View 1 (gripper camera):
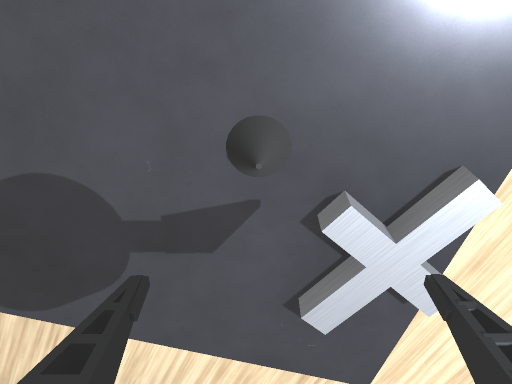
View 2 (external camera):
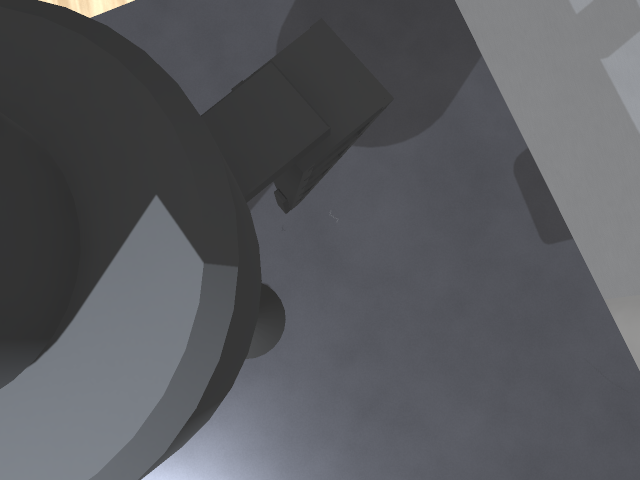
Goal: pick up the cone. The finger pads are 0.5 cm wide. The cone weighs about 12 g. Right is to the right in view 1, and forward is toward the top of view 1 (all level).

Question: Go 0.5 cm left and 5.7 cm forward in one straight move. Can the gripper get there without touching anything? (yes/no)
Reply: yes
